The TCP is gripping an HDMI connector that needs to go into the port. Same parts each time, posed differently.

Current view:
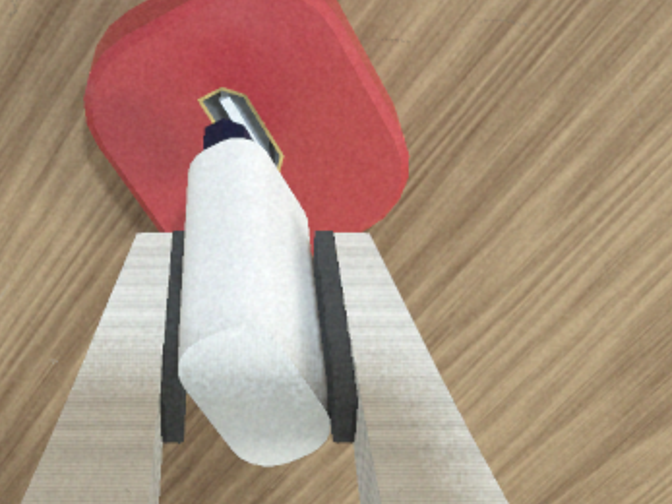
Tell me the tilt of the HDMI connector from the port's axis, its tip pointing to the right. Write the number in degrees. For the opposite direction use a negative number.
0
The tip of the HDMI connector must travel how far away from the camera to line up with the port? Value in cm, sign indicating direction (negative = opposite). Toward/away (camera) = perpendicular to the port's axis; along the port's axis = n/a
0.0
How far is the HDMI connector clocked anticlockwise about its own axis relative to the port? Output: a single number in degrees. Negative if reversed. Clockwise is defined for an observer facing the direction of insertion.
0
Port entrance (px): (245,135)

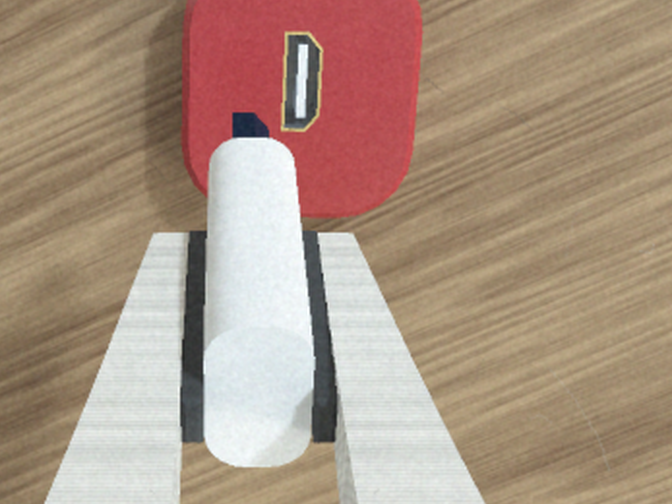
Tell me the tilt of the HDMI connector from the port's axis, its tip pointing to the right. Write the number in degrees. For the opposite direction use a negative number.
0
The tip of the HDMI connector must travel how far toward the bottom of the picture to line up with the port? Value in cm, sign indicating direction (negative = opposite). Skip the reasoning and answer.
-0.4
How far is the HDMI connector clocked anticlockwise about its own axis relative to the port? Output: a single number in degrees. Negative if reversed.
1
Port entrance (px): (302,82)

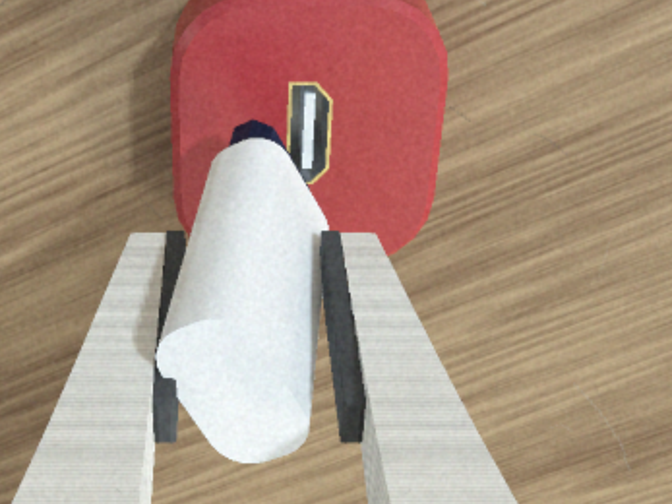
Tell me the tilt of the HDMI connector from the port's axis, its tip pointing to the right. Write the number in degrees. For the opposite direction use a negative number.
7
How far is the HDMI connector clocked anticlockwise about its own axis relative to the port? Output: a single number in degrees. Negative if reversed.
30
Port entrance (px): (308,134)

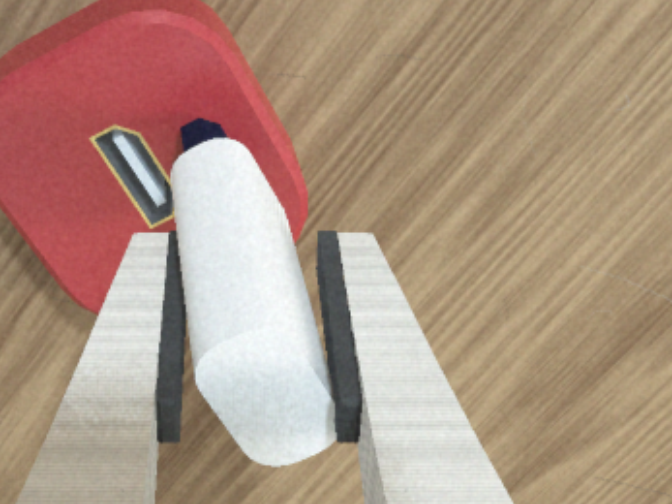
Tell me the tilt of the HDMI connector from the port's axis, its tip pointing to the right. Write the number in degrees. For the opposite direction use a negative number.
-1
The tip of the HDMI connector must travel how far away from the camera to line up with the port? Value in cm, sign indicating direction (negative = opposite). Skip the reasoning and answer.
0.1
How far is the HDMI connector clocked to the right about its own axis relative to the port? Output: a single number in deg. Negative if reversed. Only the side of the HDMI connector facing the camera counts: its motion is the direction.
0
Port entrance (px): (140,174)
